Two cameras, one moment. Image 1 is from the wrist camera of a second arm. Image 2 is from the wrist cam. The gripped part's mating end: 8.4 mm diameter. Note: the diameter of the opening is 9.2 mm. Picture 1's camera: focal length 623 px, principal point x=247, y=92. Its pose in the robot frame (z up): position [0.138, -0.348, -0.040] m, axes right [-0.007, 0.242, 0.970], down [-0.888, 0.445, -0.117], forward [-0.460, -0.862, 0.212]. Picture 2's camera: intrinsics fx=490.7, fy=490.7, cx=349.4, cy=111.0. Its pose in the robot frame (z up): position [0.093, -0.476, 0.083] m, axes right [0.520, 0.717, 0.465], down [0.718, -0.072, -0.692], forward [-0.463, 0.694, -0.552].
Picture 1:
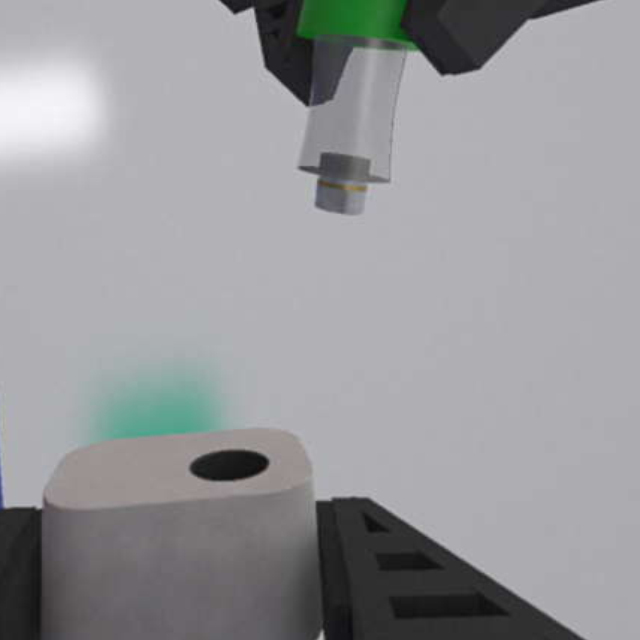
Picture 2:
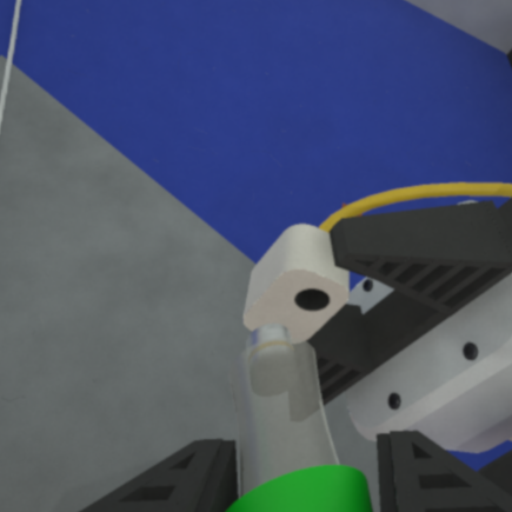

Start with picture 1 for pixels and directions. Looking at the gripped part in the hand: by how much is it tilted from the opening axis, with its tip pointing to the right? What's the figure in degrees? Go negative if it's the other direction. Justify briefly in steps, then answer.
Tip at x=338, y=209
30 mm back along its center line: x=362, y=31
If it were straight, that would be at x=324, y=36
The difference has a component of 34.3 px to the right
At about 5.86 px/mm, that's 34.3 / 5.86 = 5.9 mm
Its rear end leans asin(5.9 / 30) = 11° that way, so its tip points to the left
Answer: -11
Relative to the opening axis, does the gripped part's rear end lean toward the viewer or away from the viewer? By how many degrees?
toward, 10°
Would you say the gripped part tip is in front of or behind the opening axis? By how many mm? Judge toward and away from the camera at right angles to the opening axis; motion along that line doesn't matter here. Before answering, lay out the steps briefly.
Picture 1: tip at x=338, y=209, opening at x=229, y=464
Picture 2: tip at x=268, y=337, opening at x=312, y=300
Let g be the gap along the axis, d the offset away from picture 1's camera, and s the offset to the right in picture 1
s ≈ 17.6 mm
In picture 1 it looks 35.4 mm out along the axis: 0.94 g + 0.34 d - 0.04 s = 35.4
In picture 2 it looks -8.0 mm across the axis (right is positive): -0.79 d + 0.61 s = -8.0
Solving: g = 29.8 mm, d = 23.7 mm
Answer: behind, 23.7 mm
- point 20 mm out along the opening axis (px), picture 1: x=222, y=294
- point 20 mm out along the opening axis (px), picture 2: x=308, y=371
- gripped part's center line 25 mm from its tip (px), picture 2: x=291, y=483
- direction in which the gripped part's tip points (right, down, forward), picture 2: [-0.28, -0.49, 0.83]
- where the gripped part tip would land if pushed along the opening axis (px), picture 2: x=283, y=224
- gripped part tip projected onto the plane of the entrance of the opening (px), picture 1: x=353, y=400
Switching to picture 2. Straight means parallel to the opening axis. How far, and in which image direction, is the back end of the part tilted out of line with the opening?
15° to the right
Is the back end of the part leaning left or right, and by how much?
Right, 15°
